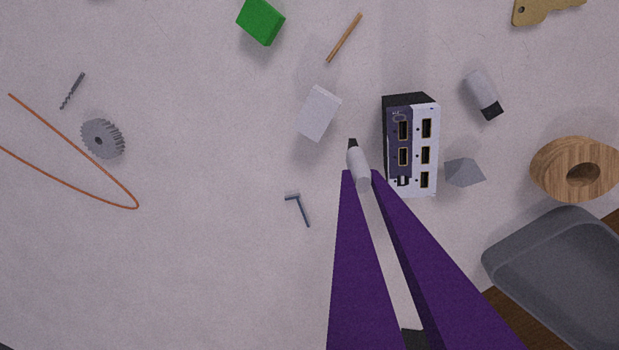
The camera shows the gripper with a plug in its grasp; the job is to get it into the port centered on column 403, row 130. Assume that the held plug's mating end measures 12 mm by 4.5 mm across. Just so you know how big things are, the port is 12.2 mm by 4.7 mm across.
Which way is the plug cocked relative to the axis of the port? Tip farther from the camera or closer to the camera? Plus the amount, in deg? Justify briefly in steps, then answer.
Tip at [351, 146]
30 mm back along its center line: [359, 173]
If it were straight, that would be at [348, 164]
The difference has a component of 11.4 px farther from the camera
At about 1.69 px/mm, that's 11.4 / 1.69 = 6.7 mm
Its back end leans asin(6.7 / 30) = 13° that way, so its tip points closer to the camera
Answer: 13° closer
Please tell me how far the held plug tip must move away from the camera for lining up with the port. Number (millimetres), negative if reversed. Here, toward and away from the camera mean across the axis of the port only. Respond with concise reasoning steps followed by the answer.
Tip at [351, 146], port at [403, 130]
Gap along the axis ≈ 13.3 mm
Pushed straight in, it lands at [352, 139]
Its miss has a component of 0.4 px farther from the camera
Scale that way ≈ 1.44 px/mm
Offset = 0.4 / 1.44 = 0.3 mm
Answer: -0.3
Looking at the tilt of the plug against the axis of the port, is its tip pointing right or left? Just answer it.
left
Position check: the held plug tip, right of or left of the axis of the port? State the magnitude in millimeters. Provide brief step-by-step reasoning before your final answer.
Tip at [351, 146], port at [403, 130]
Gap along the axis ≈ 13.3 mm
Pushed straight in, it lands at [352, 139]
Its miss has a component of 51.7 px left
Scale that way ≈ 1.56 px/mm
Offset = 51.7 / 1.56 = 33.1 mm
Answer: 33.1 mm left
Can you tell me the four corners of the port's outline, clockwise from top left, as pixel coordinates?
[399, 121], [407, 120], [406, 139], [399, 139]
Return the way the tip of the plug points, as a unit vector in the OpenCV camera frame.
[-0.02, -0.59, 0.81]
